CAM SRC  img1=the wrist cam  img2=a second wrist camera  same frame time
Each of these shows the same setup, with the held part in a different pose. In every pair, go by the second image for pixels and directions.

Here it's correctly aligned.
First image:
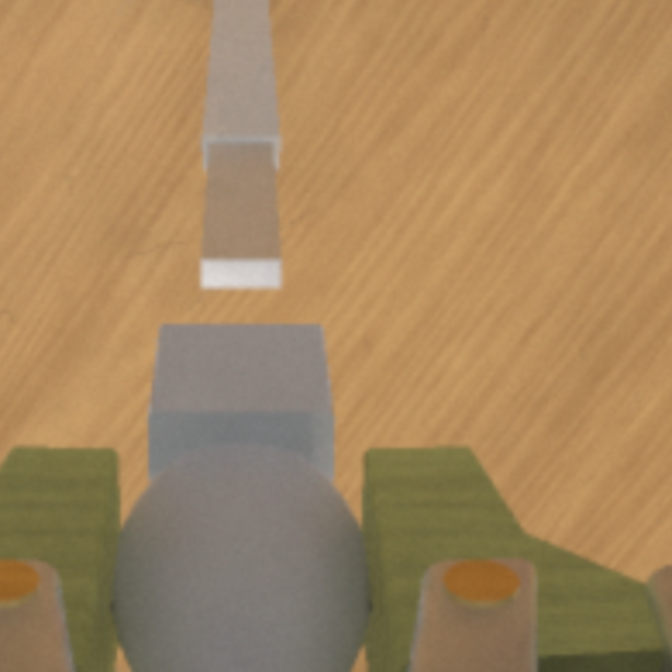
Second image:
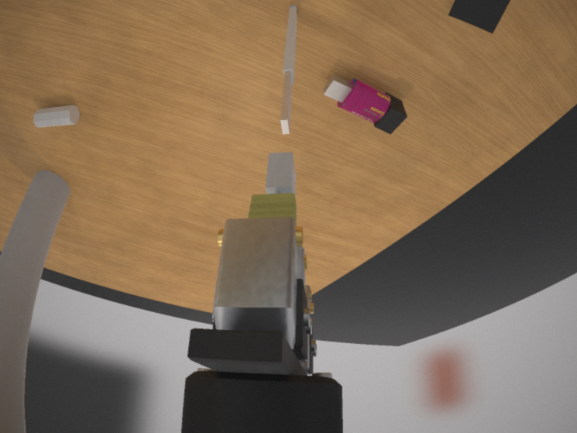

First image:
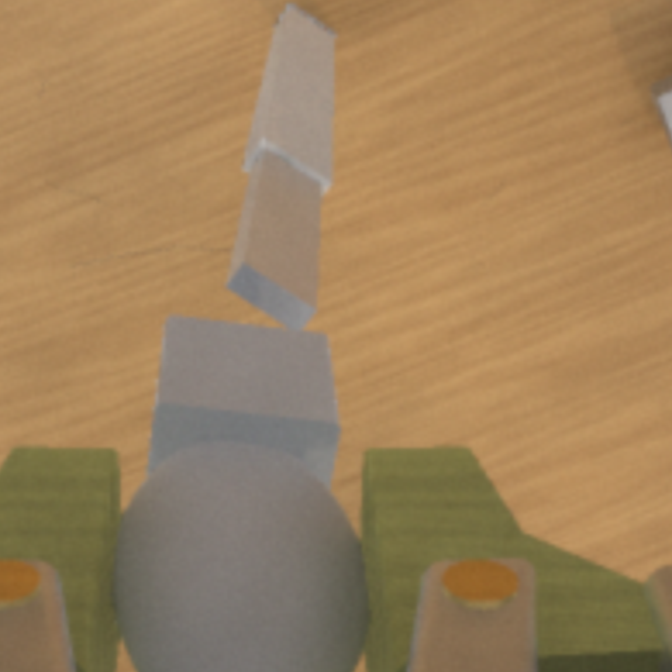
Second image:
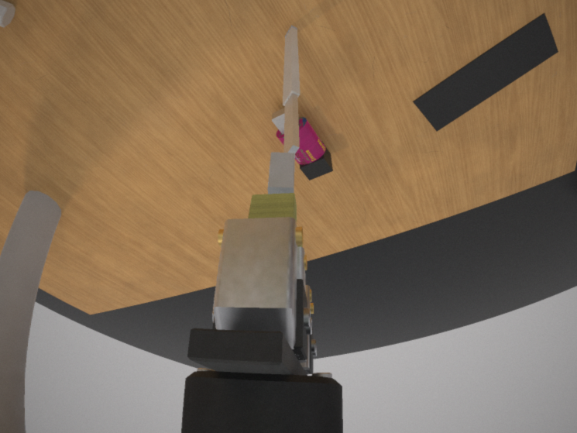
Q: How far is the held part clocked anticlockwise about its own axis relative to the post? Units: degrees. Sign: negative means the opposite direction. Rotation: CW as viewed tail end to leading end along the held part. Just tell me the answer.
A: 26
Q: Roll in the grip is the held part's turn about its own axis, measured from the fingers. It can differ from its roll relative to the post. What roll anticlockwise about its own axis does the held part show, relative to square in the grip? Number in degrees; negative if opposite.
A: -8
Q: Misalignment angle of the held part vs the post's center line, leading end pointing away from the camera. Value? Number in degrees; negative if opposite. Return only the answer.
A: -4
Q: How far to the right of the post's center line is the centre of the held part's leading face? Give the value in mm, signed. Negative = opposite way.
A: -4
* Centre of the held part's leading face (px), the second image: [282, 164]
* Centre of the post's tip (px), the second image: [291, 152]
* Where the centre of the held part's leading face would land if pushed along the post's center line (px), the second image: [283, 149]

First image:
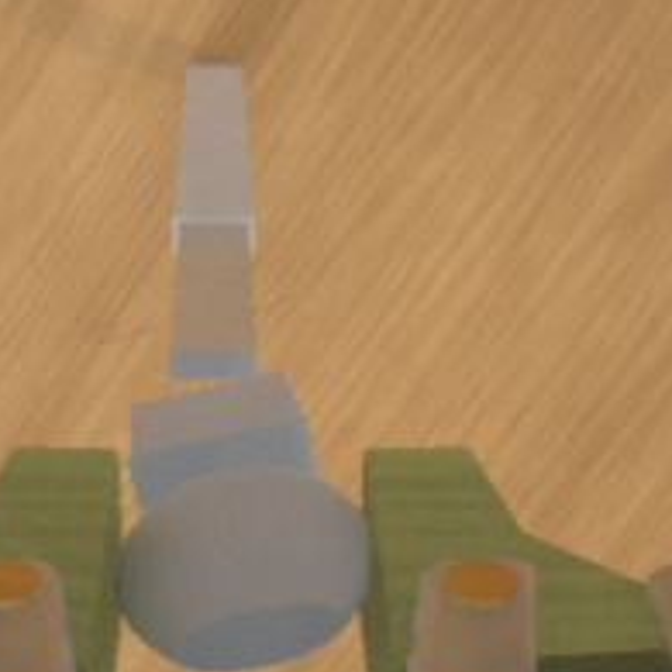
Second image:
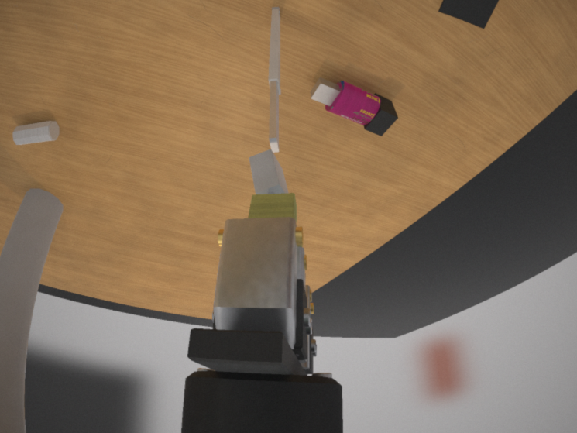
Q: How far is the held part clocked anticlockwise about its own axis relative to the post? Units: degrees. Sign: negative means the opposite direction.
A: 12
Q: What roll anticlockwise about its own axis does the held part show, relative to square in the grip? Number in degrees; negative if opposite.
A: 12
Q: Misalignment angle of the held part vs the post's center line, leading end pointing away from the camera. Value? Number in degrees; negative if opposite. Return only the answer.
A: -1
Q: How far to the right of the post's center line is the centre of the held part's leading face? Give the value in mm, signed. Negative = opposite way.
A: -3
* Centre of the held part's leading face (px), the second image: [266, 163]
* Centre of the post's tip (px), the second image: [274, 145]
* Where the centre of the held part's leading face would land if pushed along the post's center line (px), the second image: [266, 146]

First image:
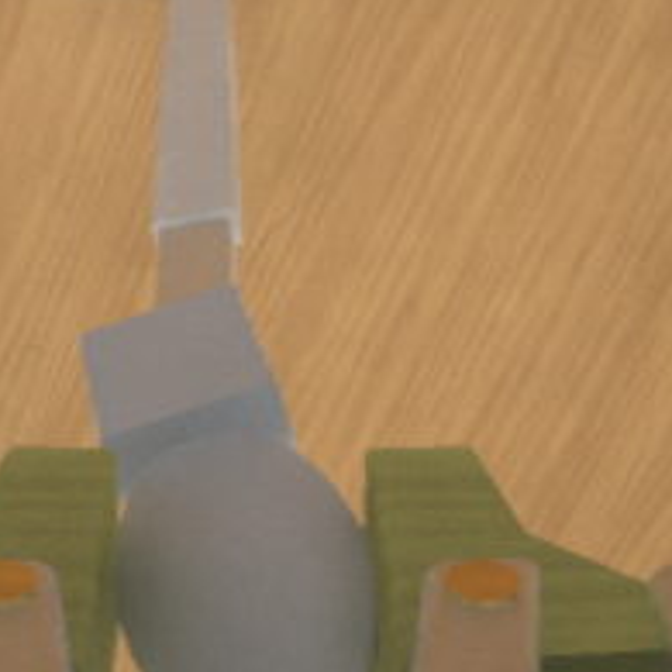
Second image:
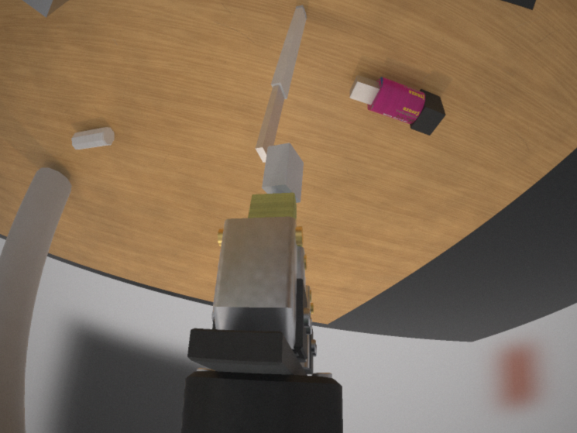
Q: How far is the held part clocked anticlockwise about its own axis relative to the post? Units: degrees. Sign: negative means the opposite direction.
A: 4
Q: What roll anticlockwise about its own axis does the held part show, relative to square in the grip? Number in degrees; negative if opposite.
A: 16
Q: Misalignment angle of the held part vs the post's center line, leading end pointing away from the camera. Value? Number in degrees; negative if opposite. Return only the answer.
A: -9
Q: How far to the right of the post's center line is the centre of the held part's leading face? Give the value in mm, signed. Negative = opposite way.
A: 9
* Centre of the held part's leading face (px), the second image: [286, 154]
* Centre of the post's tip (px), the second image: [262, 155]
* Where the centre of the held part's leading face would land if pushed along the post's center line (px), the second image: [286, 151]

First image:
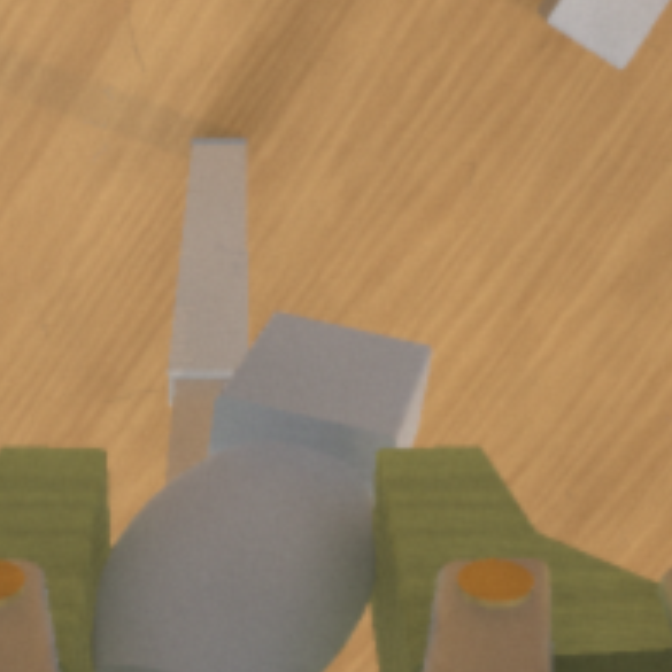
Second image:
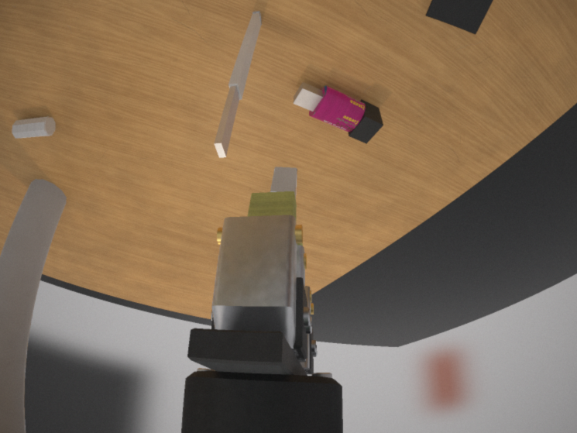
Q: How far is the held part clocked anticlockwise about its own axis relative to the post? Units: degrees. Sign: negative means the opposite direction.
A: -7
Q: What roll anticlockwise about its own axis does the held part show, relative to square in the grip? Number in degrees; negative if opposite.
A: -7
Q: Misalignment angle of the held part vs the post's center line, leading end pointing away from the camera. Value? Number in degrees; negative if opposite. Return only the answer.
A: 16
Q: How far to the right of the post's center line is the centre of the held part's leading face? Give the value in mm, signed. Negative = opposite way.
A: 30
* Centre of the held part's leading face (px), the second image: [285, 181]
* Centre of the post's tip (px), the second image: [220, 150]
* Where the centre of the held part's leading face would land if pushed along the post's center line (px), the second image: [286, 168]

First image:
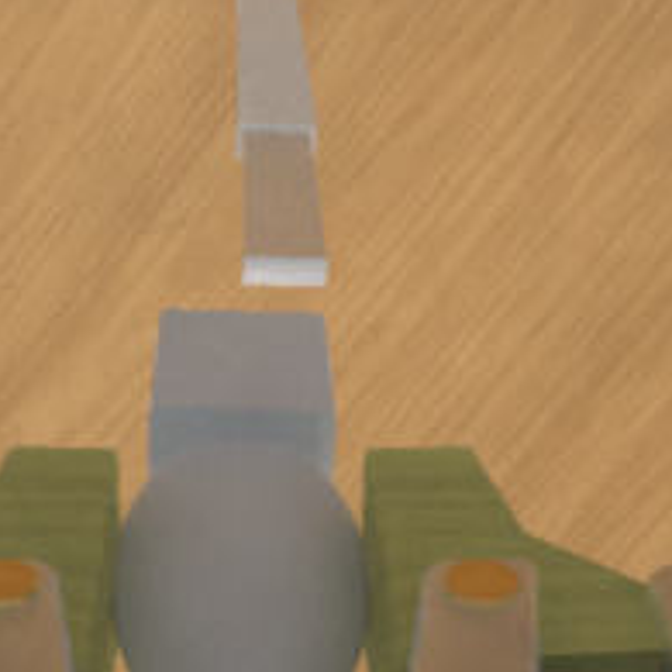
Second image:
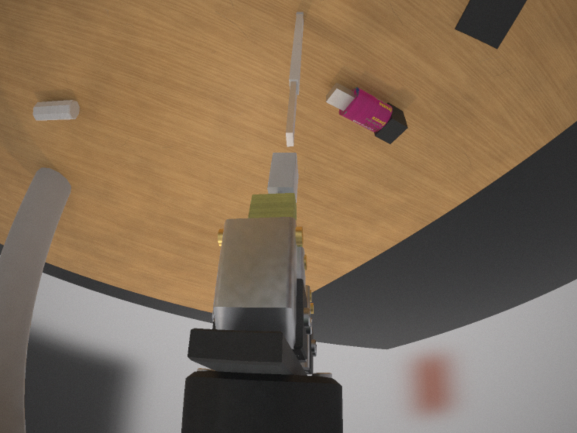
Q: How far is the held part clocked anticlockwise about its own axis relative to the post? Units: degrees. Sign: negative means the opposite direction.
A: 1
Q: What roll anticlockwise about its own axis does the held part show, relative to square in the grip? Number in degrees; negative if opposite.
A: -2
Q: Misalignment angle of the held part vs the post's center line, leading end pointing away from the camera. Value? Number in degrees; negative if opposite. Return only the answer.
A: 0
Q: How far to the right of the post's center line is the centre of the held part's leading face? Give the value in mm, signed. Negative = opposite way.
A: -1
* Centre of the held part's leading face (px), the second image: [286, 164]
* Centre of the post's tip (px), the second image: [289, 139]
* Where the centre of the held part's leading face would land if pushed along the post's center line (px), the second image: [288, 132]
